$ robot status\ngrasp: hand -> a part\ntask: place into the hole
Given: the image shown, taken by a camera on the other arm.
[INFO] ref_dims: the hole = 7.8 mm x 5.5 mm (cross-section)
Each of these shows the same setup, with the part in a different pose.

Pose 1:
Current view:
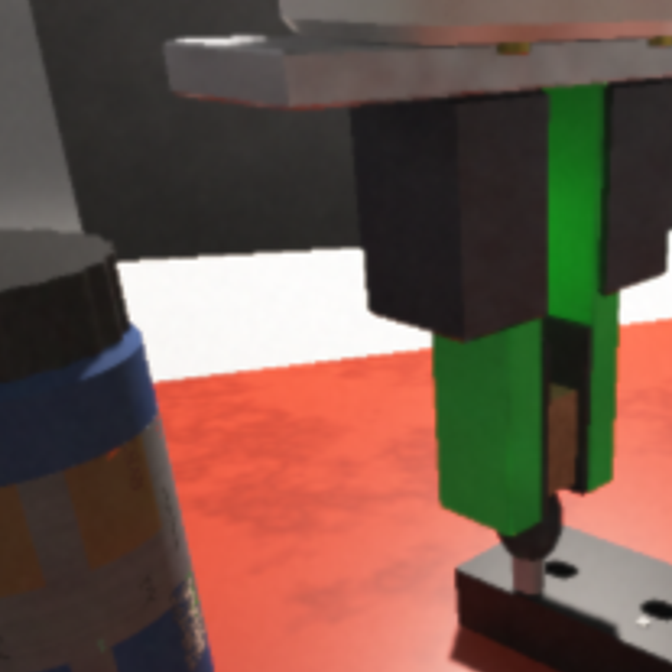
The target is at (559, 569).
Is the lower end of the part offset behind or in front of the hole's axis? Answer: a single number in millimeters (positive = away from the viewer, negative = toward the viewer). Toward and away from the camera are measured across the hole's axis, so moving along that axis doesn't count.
-7.4

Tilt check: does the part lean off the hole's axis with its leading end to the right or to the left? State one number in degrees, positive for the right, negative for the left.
-1
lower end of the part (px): (528, 587)

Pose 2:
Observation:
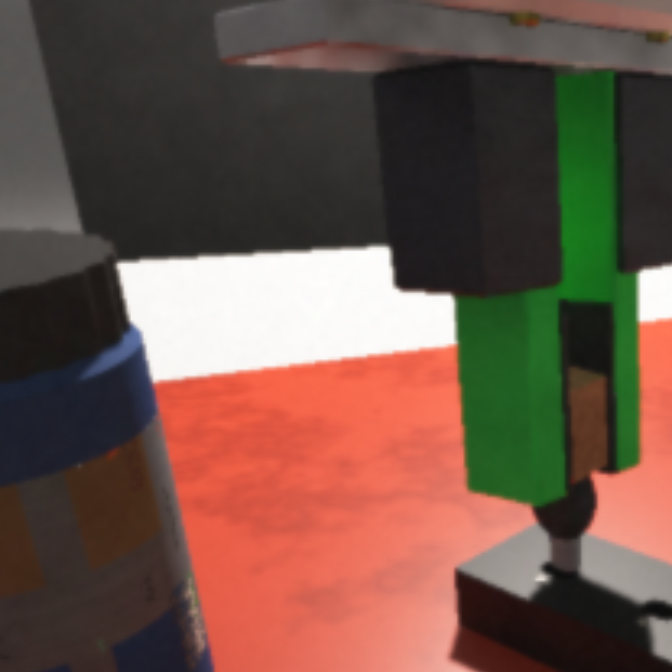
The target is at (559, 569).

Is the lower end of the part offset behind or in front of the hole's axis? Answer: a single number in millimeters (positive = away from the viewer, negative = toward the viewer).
0.8

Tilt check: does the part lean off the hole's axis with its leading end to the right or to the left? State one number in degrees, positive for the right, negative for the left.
2
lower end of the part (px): (566, 563)

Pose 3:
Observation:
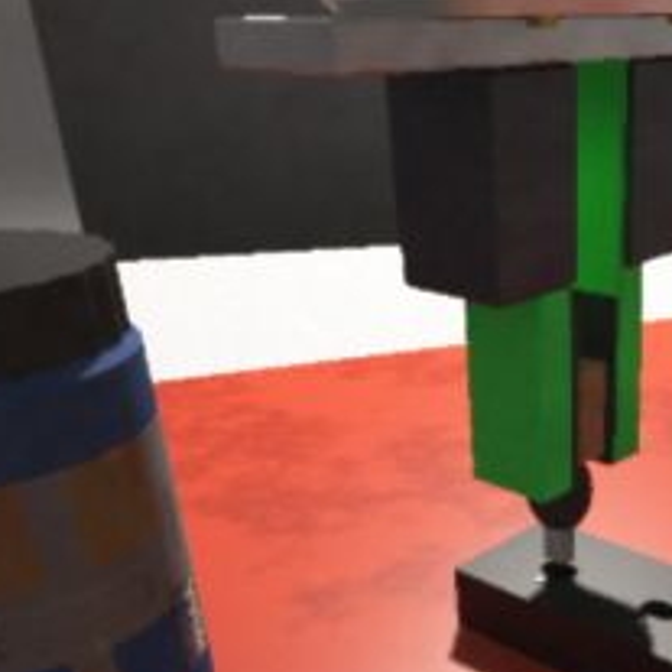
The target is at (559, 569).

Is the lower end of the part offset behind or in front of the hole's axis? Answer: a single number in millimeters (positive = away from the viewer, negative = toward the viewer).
0.0

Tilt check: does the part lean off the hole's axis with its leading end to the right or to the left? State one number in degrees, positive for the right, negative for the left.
0
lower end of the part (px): (559, 556)

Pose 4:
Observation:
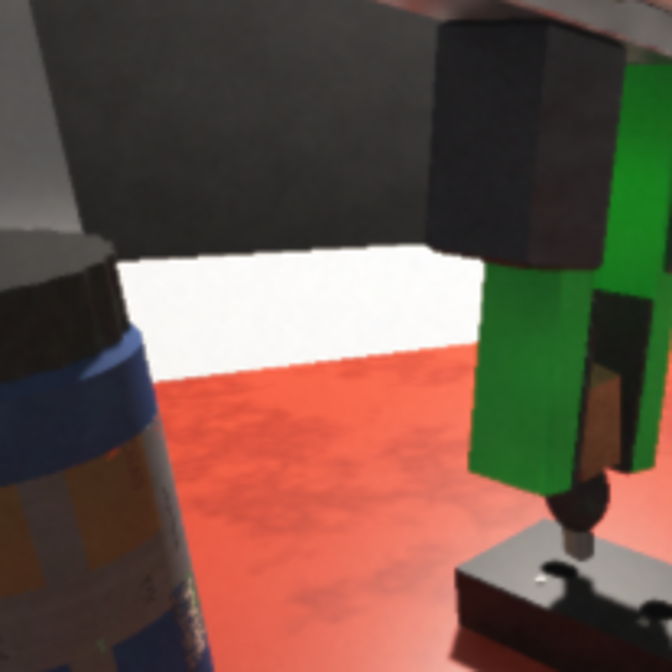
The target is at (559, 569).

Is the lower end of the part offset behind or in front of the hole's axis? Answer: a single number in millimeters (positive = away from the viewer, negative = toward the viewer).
-0.3

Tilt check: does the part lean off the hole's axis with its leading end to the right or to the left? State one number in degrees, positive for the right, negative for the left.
2
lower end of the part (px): (578, 551)

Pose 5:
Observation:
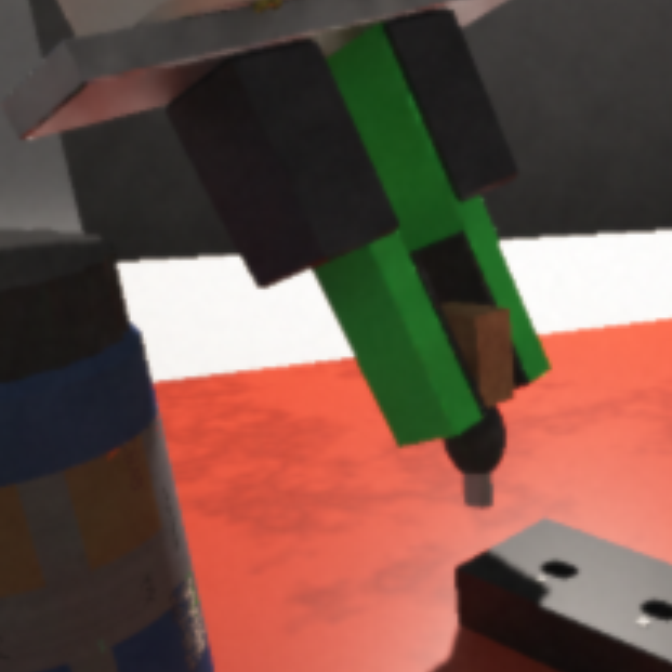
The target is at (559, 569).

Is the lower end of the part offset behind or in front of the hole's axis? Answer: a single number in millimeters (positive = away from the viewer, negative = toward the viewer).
13.7

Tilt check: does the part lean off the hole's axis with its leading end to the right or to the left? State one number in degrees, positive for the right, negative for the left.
1
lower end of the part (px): (478, 503)

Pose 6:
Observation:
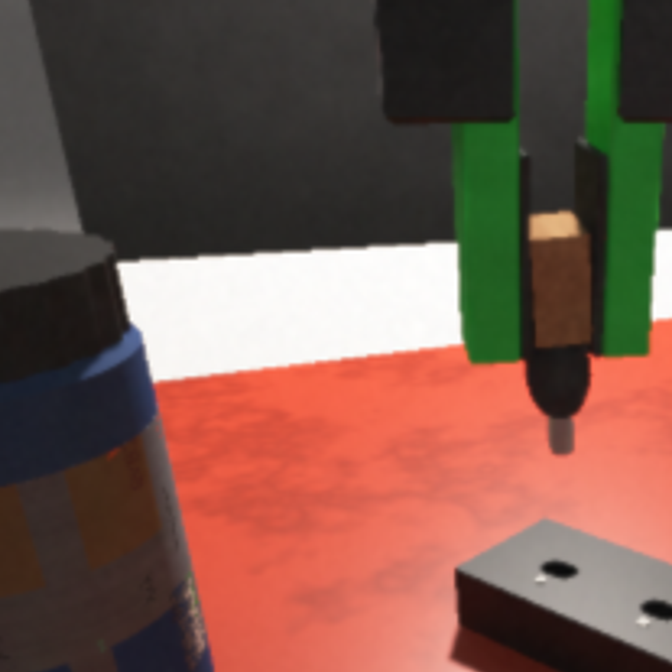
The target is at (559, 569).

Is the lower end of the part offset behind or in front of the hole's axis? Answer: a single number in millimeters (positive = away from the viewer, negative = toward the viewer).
-4.3

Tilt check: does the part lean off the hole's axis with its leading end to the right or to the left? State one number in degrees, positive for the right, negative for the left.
2
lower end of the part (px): (561, 448)

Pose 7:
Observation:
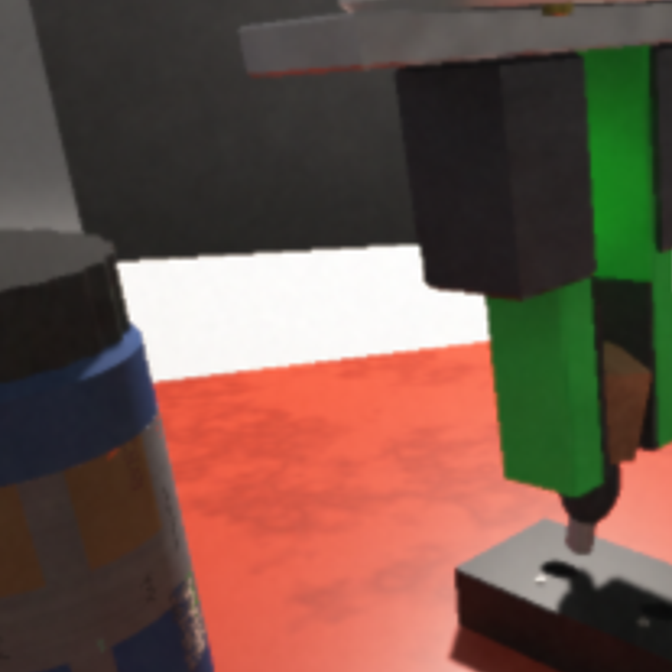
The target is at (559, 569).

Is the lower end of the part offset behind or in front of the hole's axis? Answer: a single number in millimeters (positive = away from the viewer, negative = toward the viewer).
1.7

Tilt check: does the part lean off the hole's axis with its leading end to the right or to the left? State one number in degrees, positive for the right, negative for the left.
-8
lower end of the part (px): (578, 546)

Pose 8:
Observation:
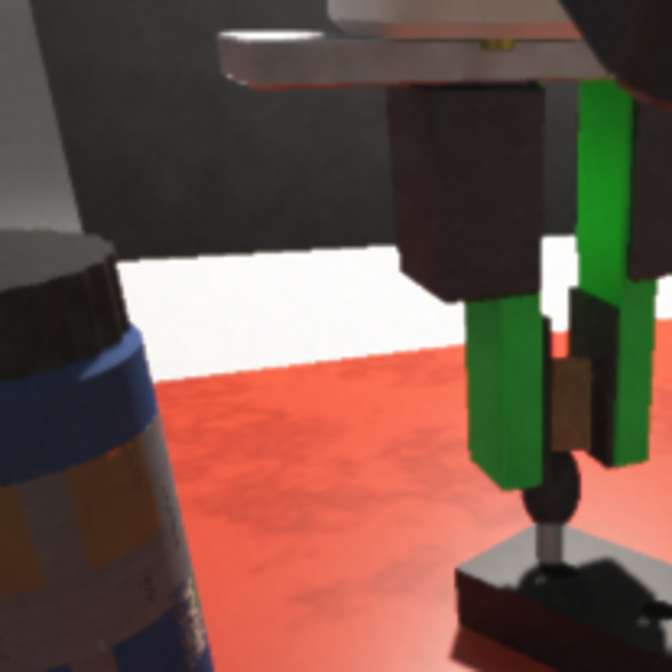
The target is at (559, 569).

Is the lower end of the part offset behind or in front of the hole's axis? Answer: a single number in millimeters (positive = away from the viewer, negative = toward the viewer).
1.8

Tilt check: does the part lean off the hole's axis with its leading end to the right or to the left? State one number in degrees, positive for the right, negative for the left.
-2
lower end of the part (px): (549, 560)
